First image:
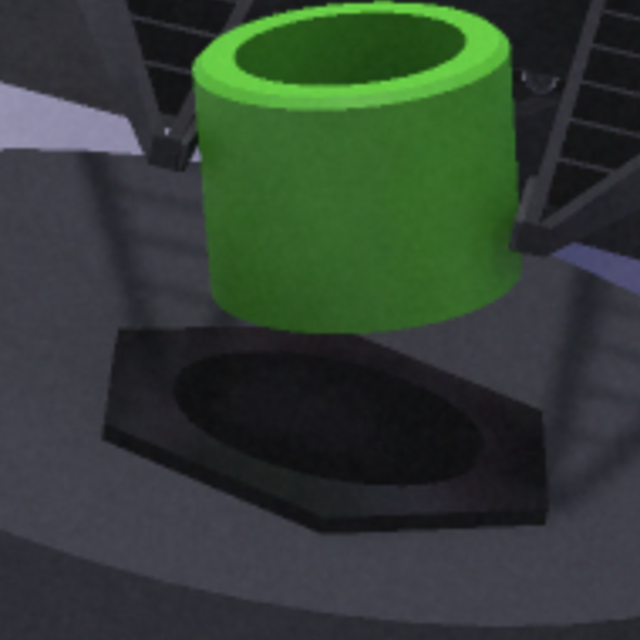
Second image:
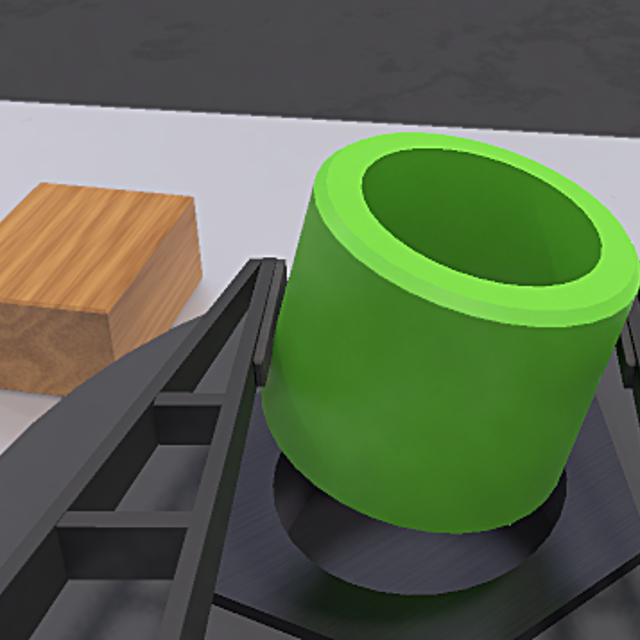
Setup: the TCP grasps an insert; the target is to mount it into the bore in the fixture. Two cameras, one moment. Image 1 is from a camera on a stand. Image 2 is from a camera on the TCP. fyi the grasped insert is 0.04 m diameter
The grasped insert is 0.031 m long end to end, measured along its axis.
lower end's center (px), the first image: (365, 277)
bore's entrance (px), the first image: (329, 416)
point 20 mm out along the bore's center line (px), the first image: (360, 273)
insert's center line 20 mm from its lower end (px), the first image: (355, 128)
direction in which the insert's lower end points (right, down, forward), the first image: [0.09, 0.89, 0.45]
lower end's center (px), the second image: (415, 410)
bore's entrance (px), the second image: (420, 472)
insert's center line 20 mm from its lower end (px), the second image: (458, 283)
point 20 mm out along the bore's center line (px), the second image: (419, 359)
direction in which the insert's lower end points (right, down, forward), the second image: [-0.27, 0.88, 0.39]
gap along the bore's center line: 17.2 mm
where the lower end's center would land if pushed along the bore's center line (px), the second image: (416, 508)
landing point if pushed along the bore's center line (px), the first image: (338, 399)

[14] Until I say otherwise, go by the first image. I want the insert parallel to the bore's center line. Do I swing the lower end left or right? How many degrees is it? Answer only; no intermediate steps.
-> 15.5° left

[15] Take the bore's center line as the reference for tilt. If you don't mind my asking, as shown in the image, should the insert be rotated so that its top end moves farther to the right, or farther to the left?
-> Its top end should move 15.5° farther to the right.

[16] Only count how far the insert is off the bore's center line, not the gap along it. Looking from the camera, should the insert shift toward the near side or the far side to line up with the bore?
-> Near side

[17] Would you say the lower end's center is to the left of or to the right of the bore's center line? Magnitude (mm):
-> 0.7 mm right

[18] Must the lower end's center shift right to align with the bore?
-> no

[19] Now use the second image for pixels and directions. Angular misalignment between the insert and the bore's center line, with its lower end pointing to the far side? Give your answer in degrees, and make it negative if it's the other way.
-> -1.2
